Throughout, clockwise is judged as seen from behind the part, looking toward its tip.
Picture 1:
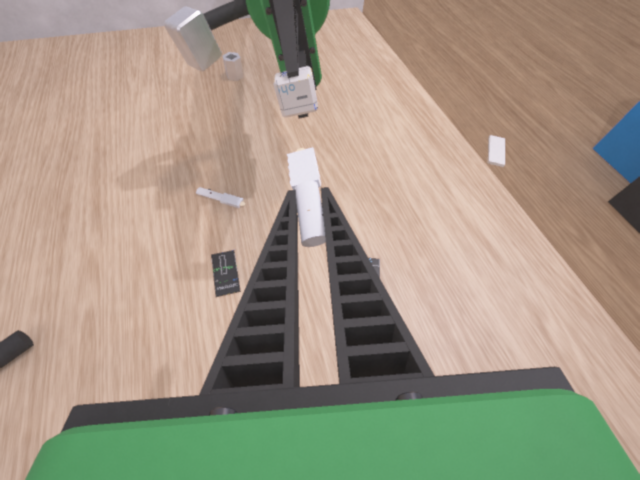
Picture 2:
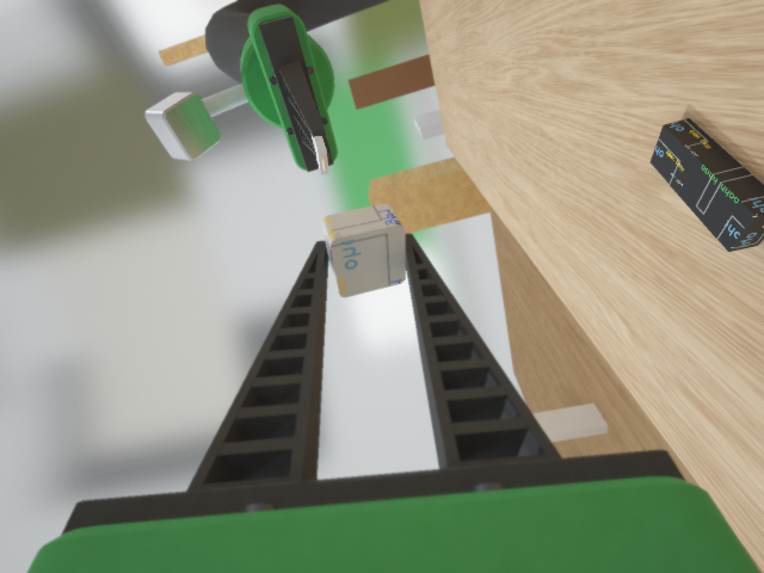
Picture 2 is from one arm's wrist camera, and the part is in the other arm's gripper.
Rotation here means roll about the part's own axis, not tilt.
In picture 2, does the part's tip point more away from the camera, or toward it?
Toward
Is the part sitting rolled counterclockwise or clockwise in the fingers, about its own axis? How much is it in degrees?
9.3° counterclockwise
